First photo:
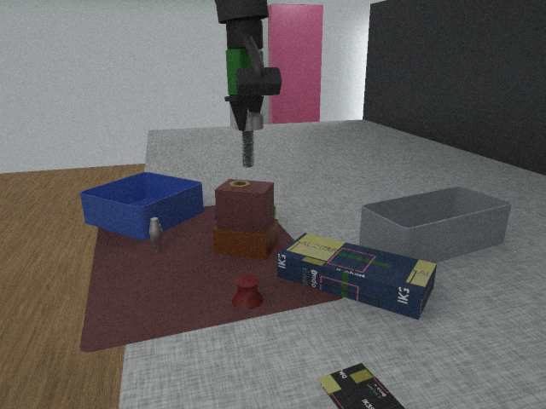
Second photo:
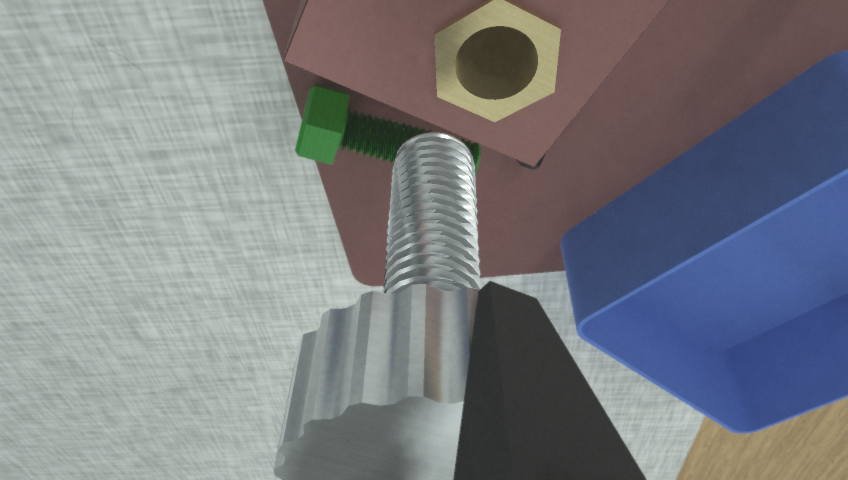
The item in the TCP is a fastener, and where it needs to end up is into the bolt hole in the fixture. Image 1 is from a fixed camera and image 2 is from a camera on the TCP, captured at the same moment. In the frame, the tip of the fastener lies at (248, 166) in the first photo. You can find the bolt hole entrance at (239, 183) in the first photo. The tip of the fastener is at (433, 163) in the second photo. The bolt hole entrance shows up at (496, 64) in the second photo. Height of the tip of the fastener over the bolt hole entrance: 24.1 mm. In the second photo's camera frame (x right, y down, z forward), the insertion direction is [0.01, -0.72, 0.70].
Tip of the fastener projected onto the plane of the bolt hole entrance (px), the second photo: (433, 106)
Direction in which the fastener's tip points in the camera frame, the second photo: [0.02, -0.69, 0.72]
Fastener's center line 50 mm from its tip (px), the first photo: (247, 135)
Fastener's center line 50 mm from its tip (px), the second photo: (431, 324)

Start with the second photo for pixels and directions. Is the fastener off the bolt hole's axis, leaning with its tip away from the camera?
Yes

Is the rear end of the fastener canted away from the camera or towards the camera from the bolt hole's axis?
Towards
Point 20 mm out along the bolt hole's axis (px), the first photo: (239, 171)
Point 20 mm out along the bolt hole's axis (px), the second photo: (502, 110)

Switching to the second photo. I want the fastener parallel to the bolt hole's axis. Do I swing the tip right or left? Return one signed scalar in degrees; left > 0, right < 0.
0
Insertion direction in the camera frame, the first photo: [0.01, 0.94, 0.35]

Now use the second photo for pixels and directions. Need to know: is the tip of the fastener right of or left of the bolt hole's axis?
Left

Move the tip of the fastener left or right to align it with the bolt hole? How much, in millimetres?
Right, 17.0 mm
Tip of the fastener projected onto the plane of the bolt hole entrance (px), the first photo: (248, 180)
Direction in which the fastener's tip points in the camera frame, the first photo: [-0.01, 0.93, 0.38]

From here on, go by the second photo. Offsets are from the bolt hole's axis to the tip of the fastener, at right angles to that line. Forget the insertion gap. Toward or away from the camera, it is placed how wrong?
Too far away from the camera

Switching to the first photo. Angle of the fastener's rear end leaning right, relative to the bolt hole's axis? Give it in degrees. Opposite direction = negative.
1

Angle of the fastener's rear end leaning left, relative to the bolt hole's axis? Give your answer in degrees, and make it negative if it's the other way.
-1
